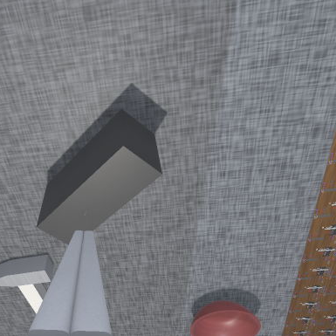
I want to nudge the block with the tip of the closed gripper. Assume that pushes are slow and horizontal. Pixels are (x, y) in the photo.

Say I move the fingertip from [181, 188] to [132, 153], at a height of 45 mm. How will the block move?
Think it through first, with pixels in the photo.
In the photo, it goes mostly left.
The center of mass is at [96, 179]. Projected to the push's height, it's at [95, 192].
The push's line passes above the center of mass.
Pushing left, above the center of mass, turns it counterclockwise.
Answer: It slides, and turns counterclockwise by about 25° (seen from above).
